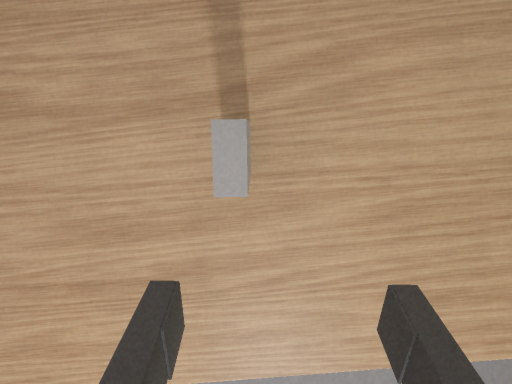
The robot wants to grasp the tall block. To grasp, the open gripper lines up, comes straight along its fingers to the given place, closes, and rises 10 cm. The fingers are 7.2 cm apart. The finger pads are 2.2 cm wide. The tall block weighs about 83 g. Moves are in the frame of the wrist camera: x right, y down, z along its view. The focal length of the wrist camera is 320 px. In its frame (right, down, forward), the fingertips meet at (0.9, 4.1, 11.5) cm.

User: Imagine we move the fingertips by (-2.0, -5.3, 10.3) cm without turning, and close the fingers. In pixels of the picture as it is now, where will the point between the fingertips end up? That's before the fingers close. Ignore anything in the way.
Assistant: (241, 175)

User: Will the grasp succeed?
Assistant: Yes.

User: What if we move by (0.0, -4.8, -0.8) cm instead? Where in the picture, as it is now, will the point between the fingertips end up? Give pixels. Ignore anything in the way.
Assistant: (284, 172)

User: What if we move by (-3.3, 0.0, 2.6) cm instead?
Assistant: (202, 285)

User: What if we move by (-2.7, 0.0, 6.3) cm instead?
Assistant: (224, 265)
